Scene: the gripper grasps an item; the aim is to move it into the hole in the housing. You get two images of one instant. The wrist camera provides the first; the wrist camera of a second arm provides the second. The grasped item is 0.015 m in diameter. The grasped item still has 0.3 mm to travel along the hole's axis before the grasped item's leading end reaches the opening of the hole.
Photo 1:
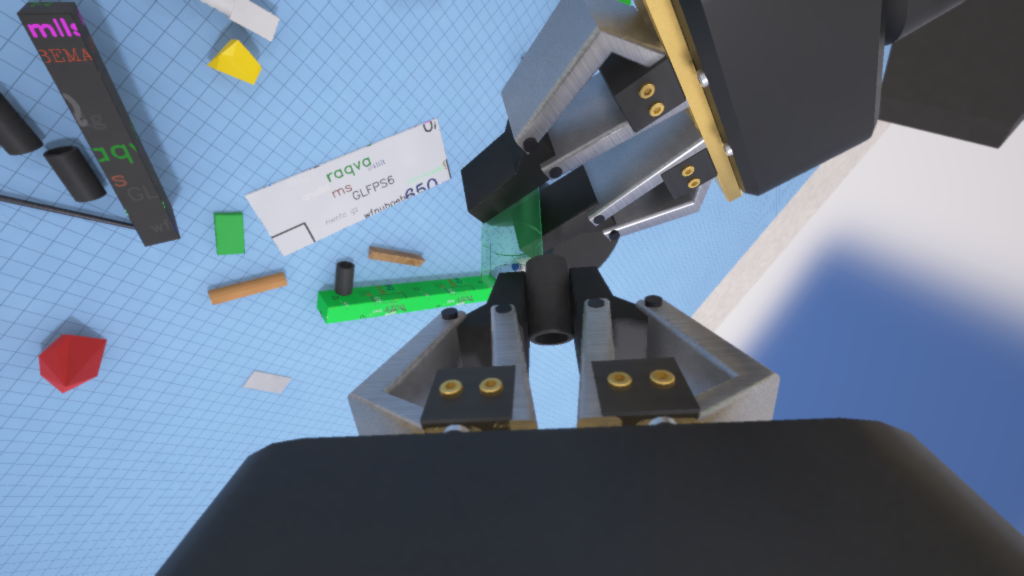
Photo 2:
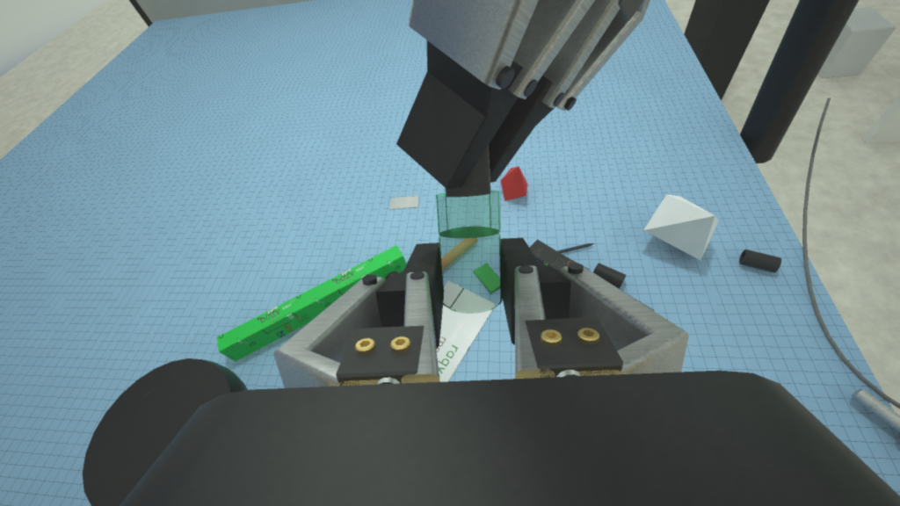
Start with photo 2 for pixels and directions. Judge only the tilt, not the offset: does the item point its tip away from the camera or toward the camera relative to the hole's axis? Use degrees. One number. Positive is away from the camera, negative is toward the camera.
-1
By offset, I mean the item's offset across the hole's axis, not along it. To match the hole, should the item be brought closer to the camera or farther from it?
Farther
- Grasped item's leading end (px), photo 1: (546, 264)
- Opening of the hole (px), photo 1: (512, 276)
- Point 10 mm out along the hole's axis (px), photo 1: (513, 300)
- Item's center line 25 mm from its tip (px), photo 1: (551, 331)
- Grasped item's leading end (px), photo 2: (468, 194)
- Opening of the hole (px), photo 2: (467, 192)
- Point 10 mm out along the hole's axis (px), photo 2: (466, 165)
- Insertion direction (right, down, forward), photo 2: [0.06, 0.97, 0.22]
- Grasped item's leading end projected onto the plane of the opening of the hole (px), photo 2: (468, 195)
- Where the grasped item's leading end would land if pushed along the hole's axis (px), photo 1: (546, 264)
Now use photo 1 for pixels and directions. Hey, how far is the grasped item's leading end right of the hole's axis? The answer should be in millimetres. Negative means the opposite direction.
+12
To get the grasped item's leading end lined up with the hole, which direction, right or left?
Left
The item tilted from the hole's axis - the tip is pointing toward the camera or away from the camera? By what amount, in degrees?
Toward, 1°
